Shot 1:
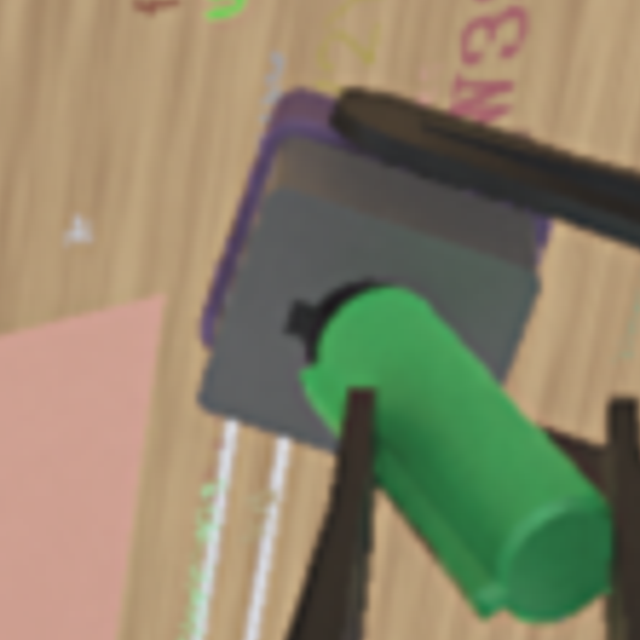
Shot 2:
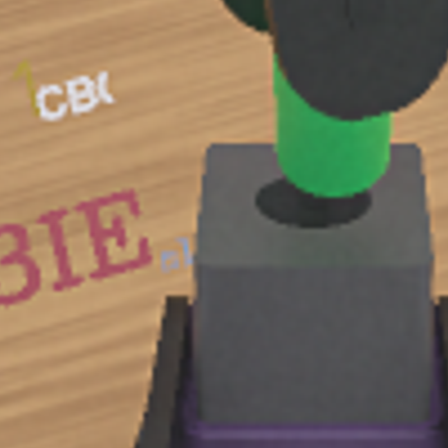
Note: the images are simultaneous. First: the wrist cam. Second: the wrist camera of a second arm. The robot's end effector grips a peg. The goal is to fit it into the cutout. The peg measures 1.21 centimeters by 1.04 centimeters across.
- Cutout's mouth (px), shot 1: (368, 342)
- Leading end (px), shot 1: (374, 342)
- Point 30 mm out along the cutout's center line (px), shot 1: (354, 487)
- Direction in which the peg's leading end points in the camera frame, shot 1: [-0.42, -0.30, 0.85]
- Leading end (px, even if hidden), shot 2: (333, 155)
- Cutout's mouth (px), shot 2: (313, 200)
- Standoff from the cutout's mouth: 5 mm
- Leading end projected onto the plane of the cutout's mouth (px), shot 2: (333, 200)
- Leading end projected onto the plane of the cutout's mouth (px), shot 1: (376, 323)

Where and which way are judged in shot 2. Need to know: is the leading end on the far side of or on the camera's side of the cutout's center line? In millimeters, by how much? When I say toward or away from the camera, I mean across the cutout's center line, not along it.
0 mm

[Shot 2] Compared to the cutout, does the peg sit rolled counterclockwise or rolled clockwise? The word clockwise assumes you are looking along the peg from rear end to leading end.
Counterclockwise

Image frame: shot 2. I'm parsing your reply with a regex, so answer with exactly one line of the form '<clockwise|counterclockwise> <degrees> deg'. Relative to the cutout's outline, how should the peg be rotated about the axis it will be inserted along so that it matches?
clockwise 40 deg

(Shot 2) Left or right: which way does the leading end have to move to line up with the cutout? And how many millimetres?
Left, 2 mm

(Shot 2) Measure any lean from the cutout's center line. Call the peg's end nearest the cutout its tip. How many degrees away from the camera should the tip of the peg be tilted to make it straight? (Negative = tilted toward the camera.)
-26°

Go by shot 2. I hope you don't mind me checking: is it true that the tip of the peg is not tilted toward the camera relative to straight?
Yes
